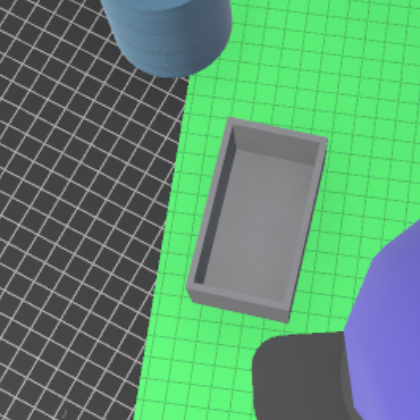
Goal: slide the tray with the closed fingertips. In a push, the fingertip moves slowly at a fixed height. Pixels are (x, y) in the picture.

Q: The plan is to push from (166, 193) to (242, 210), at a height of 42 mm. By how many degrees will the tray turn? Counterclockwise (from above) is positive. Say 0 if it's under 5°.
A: 0
